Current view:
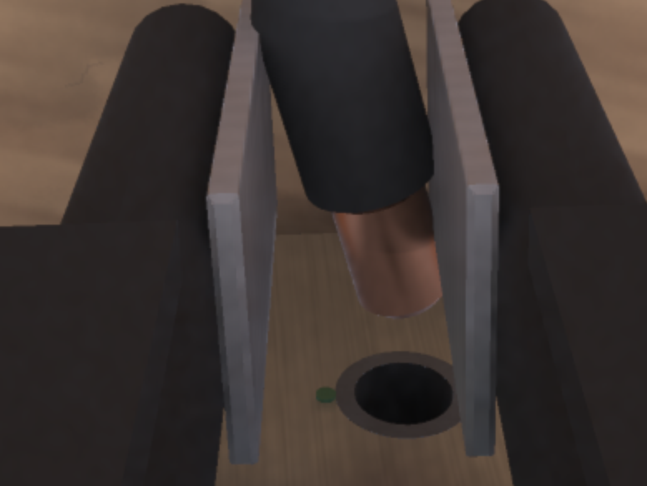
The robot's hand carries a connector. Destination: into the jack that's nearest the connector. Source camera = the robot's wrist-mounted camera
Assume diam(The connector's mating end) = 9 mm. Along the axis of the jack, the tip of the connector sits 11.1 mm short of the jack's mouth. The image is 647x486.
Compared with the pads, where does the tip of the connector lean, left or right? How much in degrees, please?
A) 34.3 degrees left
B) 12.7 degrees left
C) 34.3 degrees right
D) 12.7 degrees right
D
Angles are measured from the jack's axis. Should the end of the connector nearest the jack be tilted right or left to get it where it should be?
left
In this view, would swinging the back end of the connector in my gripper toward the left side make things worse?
Yes
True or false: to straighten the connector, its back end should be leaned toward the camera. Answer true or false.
false
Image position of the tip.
(407, 297)
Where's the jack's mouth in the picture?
(403, 392)
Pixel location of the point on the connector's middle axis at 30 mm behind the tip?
(325, 16)
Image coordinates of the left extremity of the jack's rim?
(354, 390)
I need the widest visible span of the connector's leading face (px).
66 px
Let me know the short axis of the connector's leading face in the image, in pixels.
38 px
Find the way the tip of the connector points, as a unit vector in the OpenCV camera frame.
[0.26, 0.88, 0.40]
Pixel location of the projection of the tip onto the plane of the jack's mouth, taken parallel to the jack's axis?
(404, 392)
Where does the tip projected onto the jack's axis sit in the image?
(406, 297)
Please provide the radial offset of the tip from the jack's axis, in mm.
0 mm
